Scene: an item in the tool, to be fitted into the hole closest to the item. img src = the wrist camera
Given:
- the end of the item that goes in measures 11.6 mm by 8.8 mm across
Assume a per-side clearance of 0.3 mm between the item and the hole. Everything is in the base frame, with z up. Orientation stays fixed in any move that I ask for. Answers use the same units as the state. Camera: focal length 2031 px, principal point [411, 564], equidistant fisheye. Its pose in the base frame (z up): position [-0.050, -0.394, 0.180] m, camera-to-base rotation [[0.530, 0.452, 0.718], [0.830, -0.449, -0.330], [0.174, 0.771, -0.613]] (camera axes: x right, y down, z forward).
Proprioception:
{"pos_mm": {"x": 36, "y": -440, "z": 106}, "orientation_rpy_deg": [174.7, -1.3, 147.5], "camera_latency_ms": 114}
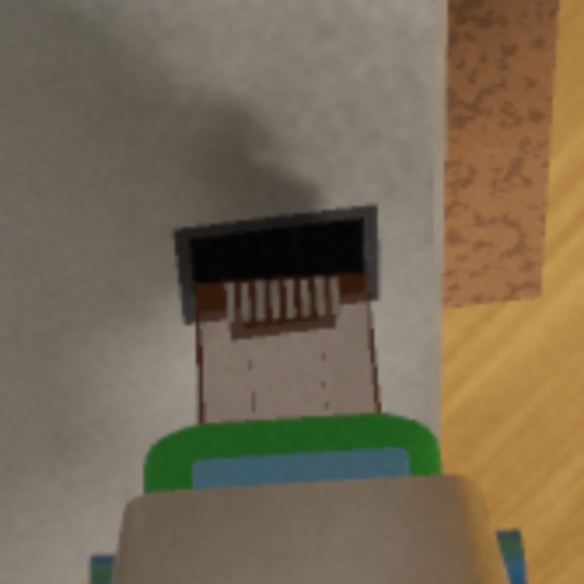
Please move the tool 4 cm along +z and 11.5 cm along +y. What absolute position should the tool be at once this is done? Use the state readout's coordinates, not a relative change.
{"x": 36, "y": -325, "z": 146}
